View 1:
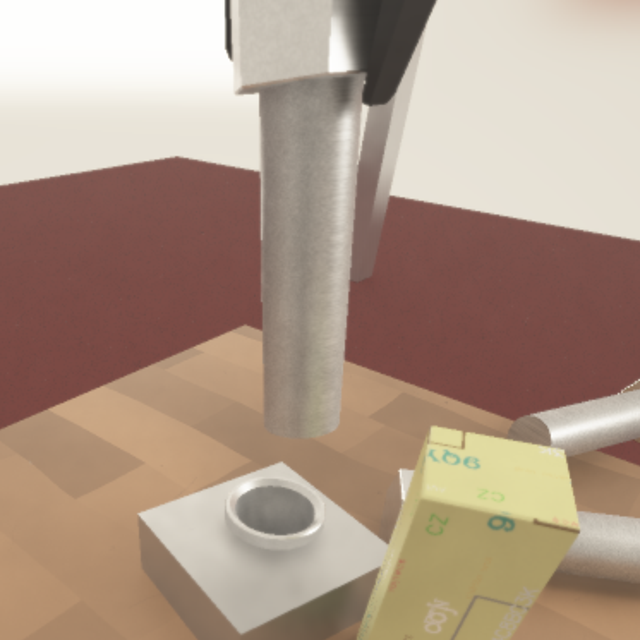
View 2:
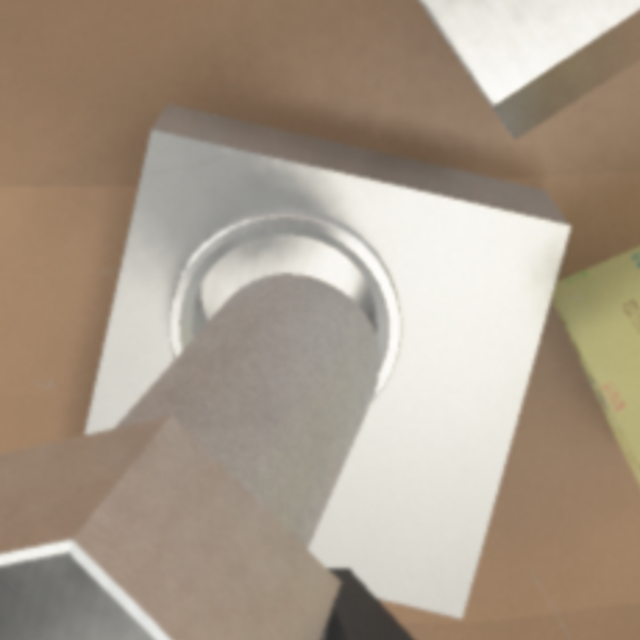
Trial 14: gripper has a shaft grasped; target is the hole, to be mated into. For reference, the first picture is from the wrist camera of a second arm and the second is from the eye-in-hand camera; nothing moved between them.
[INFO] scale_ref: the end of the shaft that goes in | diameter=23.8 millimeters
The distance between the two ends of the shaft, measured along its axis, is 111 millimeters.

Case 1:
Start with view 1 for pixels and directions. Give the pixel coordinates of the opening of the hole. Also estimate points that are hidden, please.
(275, 505)
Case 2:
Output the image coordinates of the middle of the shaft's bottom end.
(301, 422)
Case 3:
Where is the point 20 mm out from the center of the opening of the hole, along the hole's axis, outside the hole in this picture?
(282, 457)
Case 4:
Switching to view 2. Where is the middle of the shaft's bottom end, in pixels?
(292, 359)
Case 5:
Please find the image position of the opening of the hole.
(284, 328)
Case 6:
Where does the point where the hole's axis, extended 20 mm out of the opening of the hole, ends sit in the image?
(281, 368)
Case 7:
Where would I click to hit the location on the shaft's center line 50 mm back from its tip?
(209, 490)
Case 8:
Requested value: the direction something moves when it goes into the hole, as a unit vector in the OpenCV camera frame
[0.11, -0.19, 0.98]
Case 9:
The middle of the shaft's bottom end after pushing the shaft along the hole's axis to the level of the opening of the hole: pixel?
(295, 297)
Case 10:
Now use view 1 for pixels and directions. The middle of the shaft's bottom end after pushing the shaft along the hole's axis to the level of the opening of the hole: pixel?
(288, 501)
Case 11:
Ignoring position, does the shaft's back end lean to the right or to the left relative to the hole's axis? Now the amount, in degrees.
left, 7.2°
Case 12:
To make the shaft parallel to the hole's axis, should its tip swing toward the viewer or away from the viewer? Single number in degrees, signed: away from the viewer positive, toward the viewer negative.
+6.0
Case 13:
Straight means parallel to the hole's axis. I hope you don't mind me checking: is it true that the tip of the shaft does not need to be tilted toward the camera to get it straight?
Yes
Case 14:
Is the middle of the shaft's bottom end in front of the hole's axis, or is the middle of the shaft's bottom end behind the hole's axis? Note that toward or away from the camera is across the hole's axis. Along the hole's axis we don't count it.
behind
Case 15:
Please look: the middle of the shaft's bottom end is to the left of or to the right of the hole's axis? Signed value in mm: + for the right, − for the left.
+4.2
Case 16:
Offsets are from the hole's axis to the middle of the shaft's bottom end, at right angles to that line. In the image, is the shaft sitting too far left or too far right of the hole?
Right
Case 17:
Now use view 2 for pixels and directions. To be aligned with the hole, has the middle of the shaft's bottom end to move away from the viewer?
yes
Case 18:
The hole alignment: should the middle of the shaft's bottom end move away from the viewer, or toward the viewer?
away
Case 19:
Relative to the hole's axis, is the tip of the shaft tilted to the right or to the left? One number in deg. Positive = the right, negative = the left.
+9.4
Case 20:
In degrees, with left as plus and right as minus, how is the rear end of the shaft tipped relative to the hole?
+9.4°
